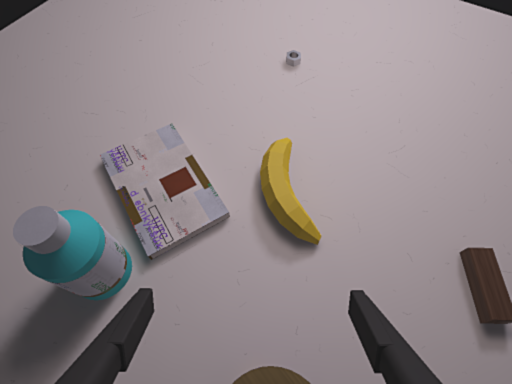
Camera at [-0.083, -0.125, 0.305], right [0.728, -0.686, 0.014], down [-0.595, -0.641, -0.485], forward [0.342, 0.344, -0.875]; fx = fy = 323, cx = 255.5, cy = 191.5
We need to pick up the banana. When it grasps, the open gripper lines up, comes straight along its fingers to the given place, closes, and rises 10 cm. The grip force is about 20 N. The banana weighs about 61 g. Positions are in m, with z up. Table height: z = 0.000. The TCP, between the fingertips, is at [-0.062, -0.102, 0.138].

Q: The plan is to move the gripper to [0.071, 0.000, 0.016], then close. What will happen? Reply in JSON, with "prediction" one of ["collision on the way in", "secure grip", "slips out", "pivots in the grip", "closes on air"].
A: {"prediction": "secure grip"}
